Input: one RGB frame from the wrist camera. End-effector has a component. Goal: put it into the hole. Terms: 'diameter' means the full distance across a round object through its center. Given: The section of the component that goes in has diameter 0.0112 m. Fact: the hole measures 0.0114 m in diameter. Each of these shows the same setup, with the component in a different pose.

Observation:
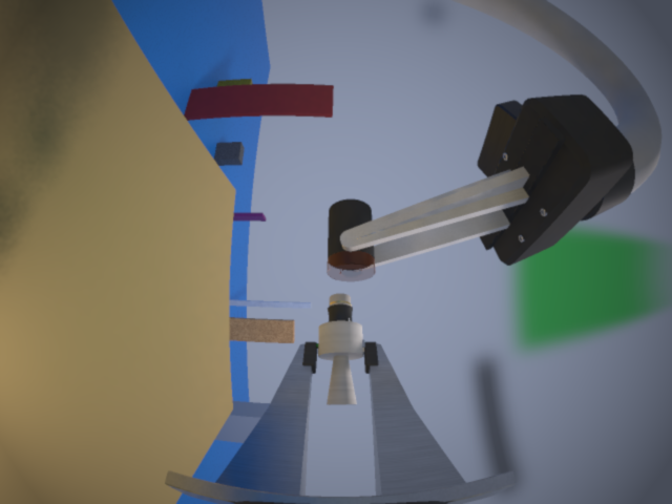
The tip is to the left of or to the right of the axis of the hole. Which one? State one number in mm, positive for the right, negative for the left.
-6.1
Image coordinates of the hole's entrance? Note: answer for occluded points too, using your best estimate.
[351, 273]

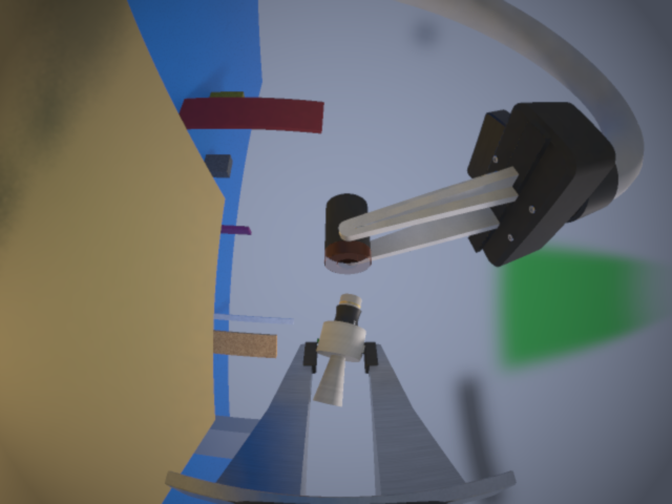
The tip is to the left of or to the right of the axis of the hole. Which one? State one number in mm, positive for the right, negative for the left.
1.5
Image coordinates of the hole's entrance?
[347, 264]

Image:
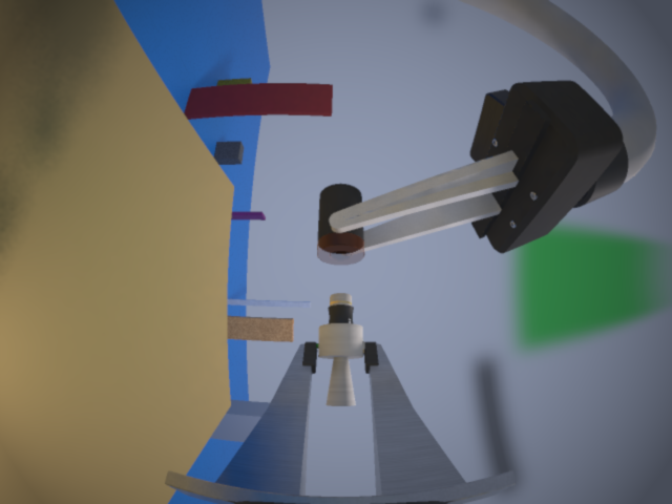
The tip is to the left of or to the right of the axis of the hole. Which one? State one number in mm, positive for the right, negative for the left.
0.0
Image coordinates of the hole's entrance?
[340, 256]

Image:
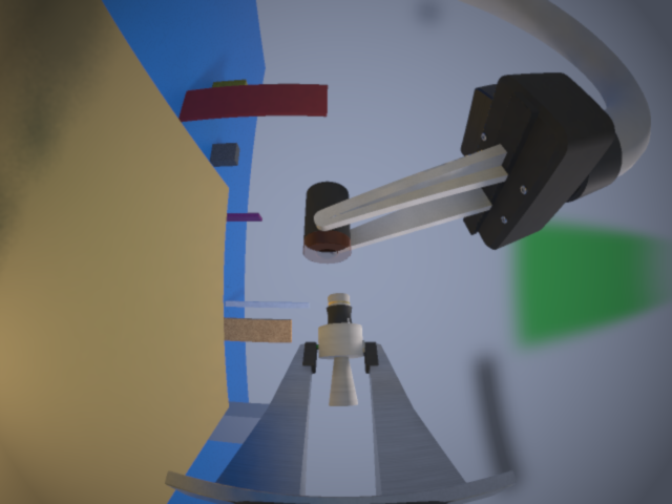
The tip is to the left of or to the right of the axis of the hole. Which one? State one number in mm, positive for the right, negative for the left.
6.0
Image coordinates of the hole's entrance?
[327, 254]

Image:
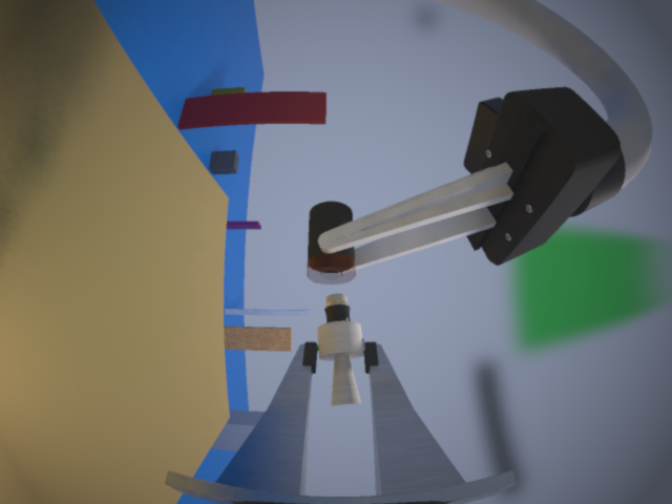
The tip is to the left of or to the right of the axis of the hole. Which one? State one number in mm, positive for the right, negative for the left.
2.4
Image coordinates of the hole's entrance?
[331, 276]

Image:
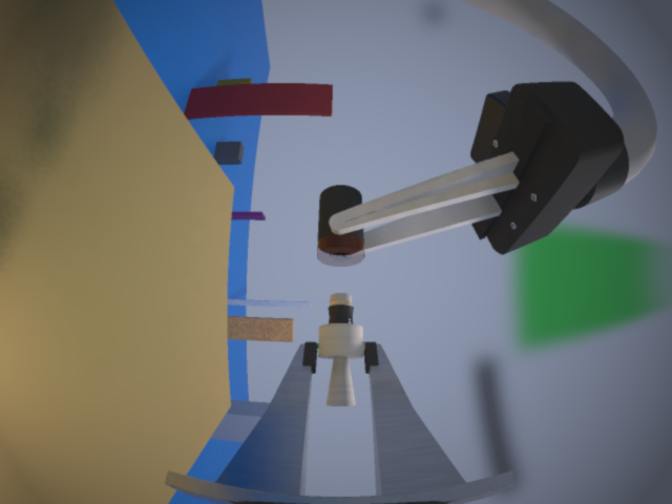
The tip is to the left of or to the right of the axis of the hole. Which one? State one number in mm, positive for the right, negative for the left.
0.0
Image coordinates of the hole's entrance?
[340, 257]

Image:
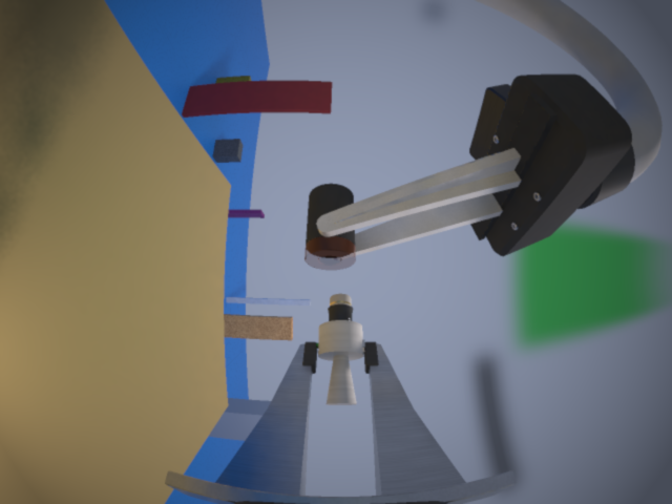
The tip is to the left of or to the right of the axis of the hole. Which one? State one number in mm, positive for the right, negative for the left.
5.4
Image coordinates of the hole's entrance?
[330, 261]
